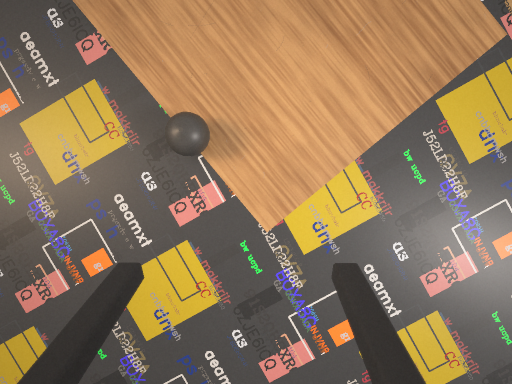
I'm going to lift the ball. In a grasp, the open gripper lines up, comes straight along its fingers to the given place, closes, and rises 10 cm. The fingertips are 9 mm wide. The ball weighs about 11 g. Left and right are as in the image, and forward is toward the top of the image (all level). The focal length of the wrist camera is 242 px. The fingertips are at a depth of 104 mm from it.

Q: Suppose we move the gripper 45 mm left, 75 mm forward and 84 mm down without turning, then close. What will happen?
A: It's held firmly, and lifts cleanly.

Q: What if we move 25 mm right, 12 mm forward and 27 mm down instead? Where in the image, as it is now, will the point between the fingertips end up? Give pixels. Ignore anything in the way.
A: (288, 229)

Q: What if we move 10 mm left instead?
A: (213, 268)

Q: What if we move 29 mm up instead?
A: (228, 301)

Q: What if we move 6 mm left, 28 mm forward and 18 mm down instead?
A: (227, 199)

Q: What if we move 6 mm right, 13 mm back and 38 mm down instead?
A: (253, 267)

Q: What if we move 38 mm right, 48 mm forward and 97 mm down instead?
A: (294, 169)

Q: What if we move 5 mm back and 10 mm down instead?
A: (239, 270)

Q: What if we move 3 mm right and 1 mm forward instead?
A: (245, 265)
